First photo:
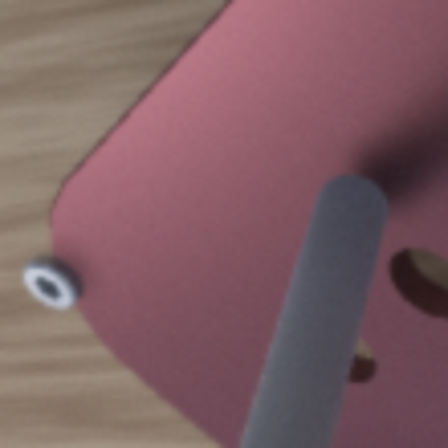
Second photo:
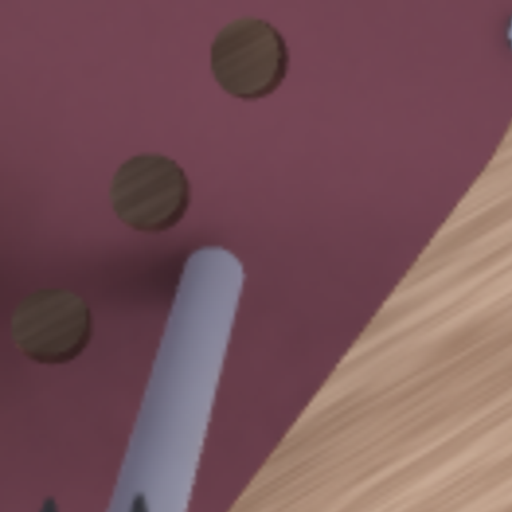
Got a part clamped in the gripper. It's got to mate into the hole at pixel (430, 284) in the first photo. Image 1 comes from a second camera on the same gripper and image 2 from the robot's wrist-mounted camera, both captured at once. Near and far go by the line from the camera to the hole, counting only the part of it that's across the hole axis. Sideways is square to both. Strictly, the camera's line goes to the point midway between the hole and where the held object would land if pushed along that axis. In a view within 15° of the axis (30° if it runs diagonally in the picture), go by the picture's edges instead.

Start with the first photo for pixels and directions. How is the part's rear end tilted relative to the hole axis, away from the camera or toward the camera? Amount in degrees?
toward, 23.2°
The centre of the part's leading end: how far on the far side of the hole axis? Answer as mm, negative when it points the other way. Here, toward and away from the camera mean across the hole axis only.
-4
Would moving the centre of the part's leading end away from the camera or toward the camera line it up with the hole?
away
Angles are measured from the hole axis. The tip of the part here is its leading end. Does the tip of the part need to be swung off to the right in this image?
Yes.
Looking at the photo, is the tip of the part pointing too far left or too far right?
It's pointing too far left.
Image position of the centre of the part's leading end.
(352, 206)
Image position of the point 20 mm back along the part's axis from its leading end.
(316, 337)
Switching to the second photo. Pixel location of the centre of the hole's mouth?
(150, 193)
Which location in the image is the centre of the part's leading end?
(214, 273)
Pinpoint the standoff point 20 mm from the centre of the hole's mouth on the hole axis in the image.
(197, 238)
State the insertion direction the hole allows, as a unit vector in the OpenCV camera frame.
[-0.41, -0.35, 0.84]
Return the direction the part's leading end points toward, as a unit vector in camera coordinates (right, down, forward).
[-0.03, -0.58, 0.81]
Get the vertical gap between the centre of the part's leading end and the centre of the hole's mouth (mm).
2 mm
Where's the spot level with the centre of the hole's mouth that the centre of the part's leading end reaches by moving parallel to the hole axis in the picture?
(210, 269)
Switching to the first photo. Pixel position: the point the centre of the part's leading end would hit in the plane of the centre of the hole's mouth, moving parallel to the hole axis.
(361, 194)
